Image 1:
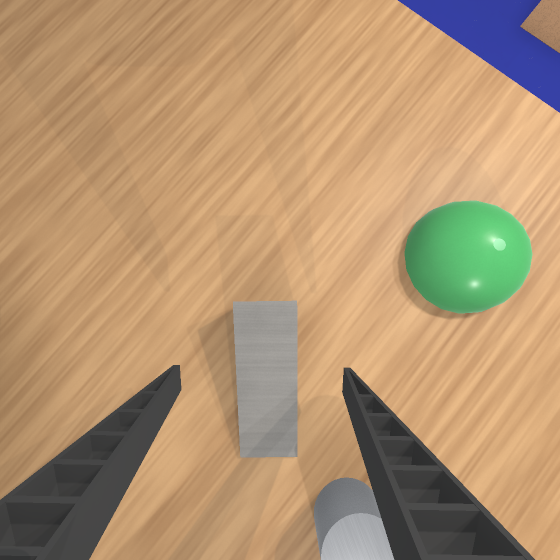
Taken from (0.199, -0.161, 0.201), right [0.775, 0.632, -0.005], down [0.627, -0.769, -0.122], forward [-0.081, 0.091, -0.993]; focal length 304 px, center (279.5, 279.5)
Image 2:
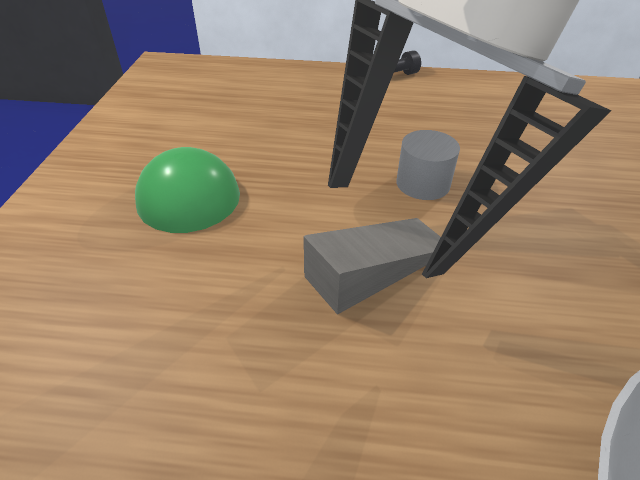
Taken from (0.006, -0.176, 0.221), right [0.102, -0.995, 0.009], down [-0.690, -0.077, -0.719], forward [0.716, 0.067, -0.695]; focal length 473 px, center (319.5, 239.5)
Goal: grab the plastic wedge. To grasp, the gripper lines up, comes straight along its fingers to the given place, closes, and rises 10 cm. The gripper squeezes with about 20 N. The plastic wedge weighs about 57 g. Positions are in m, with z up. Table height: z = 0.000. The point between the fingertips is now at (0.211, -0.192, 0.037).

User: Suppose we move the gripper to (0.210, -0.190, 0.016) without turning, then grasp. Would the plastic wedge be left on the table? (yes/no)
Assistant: no

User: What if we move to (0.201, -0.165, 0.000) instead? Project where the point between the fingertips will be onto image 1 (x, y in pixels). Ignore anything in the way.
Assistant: (279, 324)

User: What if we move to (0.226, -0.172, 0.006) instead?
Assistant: (302, 359)

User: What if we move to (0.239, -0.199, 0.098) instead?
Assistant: (301, 493)

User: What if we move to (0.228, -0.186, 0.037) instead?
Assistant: (293, 390)
